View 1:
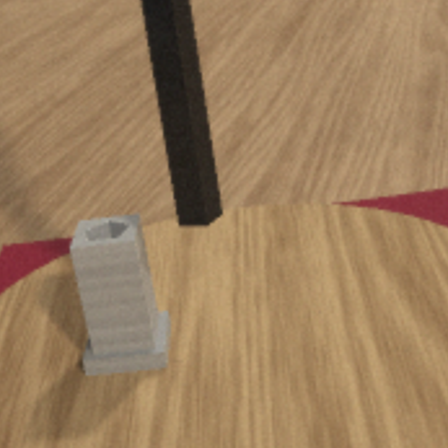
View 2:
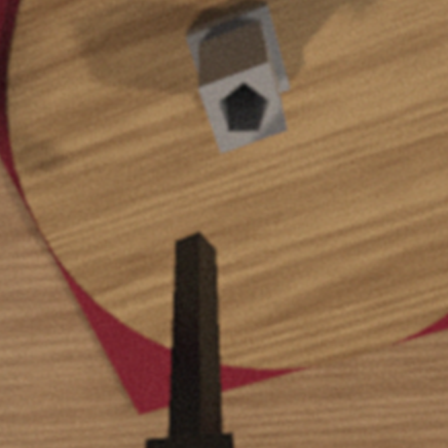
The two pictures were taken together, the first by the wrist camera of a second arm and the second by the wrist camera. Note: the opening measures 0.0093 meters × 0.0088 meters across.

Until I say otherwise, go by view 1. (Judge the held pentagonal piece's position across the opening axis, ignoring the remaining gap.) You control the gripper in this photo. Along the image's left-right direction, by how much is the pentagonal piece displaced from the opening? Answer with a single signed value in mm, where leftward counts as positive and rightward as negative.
-18 mm
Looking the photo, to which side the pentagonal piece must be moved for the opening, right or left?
Left
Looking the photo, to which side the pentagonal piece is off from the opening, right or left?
Right
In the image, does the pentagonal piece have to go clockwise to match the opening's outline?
No.
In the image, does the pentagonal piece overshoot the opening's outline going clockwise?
Yes.
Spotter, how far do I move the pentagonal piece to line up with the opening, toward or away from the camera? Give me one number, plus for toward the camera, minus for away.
-20 mm
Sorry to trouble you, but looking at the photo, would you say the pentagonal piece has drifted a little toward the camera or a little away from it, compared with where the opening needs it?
toward
